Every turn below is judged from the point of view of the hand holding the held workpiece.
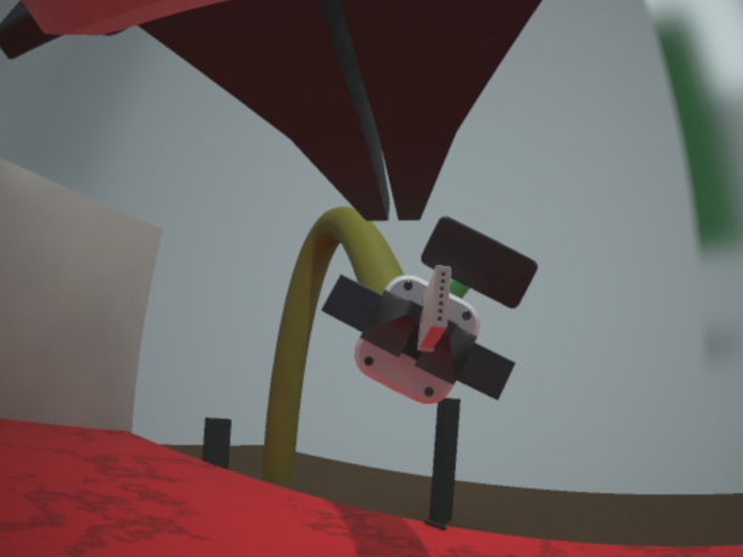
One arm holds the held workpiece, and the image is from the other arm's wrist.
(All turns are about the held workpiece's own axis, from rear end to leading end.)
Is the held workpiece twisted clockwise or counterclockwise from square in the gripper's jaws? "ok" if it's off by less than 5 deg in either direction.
Clockwise
